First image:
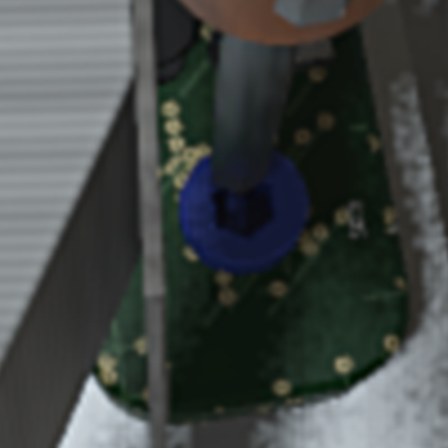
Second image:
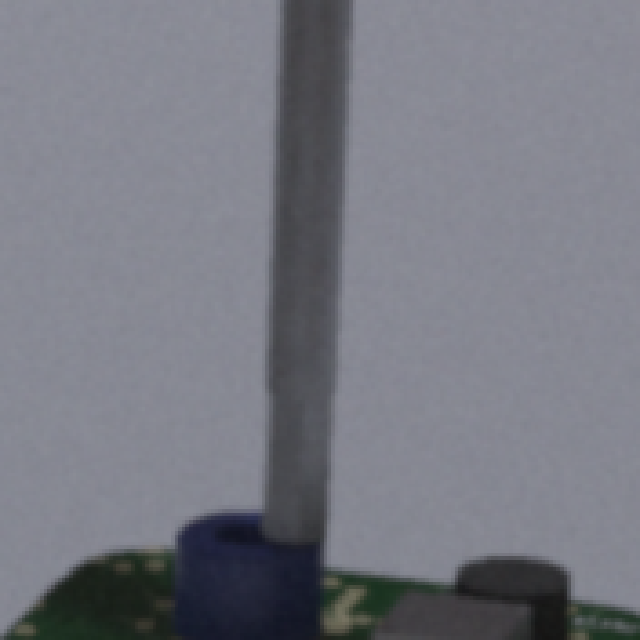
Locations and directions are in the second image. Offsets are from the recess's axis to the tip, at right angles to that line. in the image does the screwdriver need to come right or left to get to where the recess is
left
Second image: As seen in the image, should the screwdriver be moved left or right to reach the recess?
Left
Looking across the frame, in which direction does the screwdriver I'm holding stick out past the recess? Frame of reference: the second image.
To the right.
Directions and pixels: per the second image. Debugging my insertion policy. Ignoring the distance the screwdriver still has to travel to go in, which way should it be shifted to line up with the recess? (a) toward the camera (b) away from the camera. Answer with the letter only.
b
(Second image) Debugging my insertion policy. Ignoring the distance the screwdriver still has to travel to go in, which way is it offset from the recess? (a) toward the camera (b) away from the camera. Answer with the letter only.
a
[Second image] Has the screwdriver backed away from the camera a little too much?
No
